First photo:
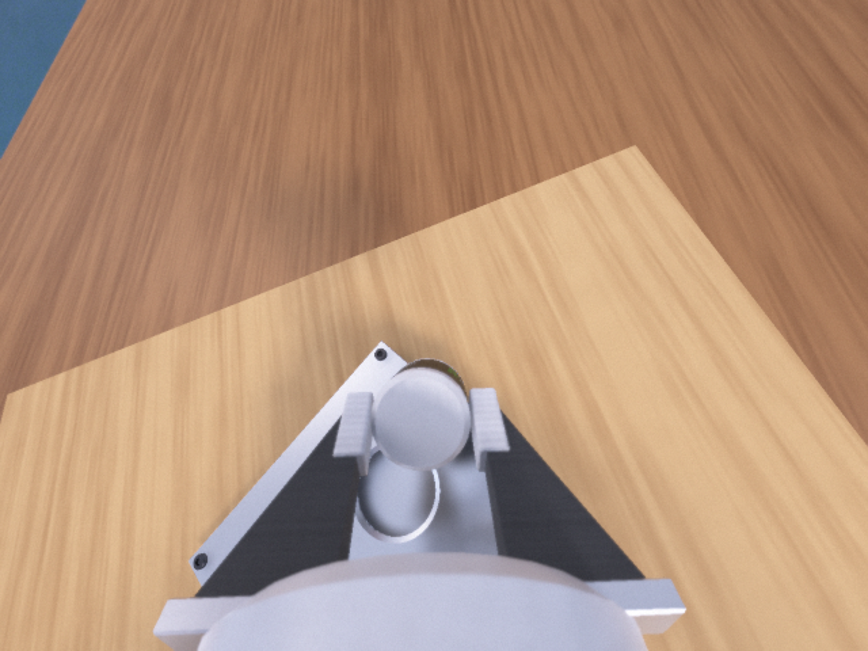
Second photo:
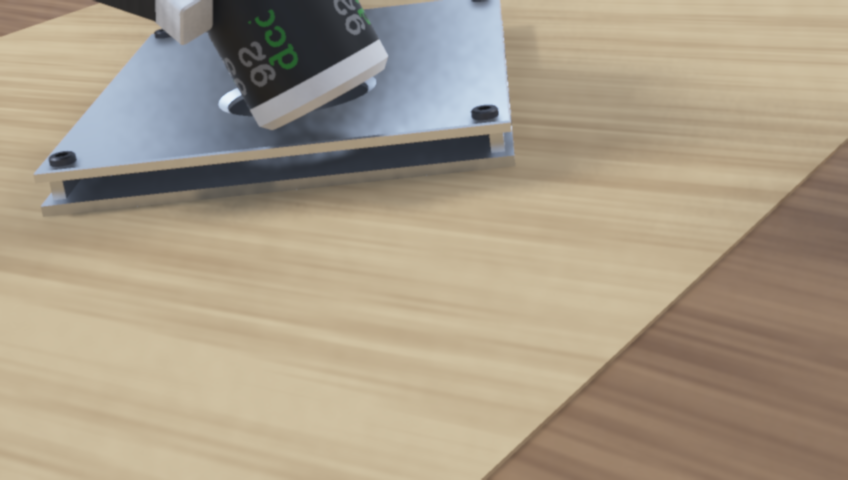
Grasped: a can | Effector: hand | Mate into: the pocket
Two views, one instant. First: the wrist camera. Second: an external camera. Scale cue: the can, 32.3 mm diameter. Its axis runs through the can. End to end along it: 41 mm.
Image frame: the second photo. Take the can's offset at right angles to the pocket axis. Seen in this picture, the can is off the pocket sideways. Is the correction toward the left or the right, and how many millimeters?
Toward the left, 6.8 mm

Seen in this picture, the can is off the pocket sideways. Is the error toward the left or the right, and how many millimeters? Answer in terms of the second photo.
Toward the right, 6.8 mm

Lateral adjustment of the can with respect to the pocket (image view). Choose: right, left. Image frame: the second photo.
Left

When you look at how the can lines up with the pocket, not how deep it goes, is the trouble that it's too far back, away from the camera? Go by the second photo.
No

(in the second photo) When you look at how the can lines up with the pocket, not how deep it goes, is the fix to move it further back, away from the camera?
Yes

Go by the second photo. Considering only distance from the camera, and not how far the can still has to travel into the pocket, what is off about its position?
It is too close to the camera

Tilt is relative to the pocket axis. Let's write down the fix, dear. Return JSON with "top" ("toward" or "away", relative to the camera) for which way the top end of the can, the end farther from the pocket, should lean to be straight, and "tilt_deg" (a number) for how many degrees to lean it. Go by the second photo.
{"top": "toward", "tilt_deg": 13}

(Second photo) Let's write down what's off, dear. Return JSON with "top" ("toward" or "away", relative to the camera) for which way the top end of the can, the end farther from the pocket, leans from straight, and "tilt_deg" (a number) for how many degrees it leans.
{"top": "away", "tilt_deg": 13}

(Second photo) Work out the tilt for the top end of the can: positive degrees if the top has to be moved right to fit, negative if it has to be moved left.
+20°

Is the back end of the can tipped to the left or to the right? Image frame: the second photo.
left
